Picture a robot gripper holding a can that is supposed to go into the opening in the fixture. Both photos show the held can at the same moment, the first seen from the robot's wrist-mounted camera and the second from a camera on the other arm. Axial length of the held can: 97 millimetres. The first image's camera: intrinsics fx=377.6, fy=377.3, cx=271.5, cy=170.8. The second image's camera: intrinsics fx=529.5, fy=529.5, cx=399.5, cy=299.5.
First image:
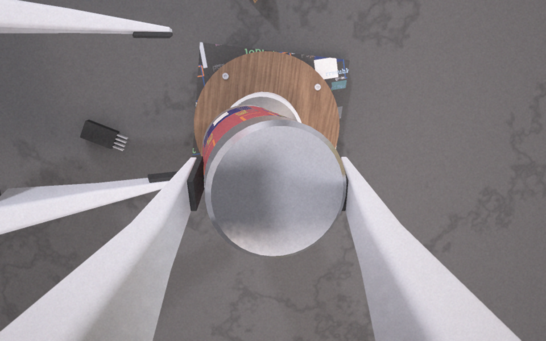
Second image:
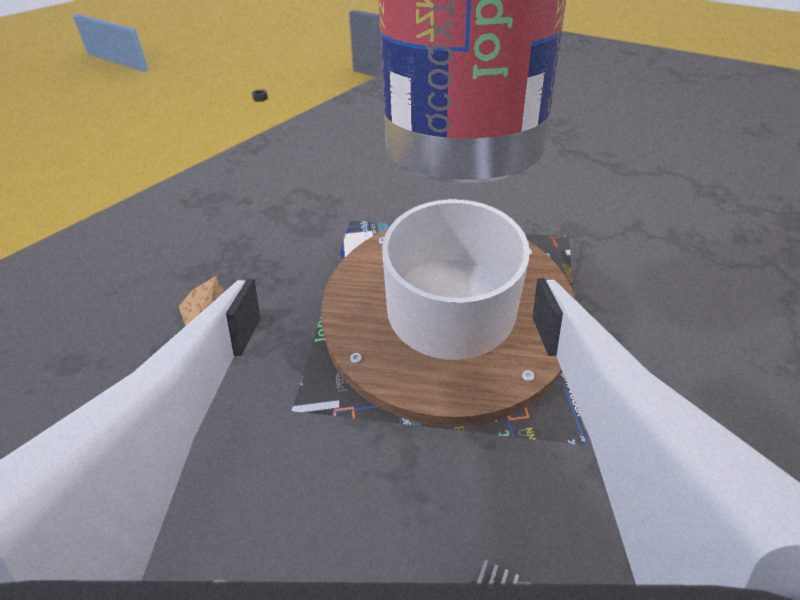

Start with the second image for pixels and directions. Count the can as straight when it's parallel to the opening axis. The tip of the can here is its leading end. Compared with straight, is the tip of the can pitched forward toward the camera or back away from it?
The tip is pitched forward toward the camera.
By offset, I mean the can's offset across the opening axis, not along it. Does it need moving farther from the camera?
Yes.
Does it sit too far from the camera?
No.
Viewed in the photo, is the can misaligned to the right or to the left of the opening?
Right
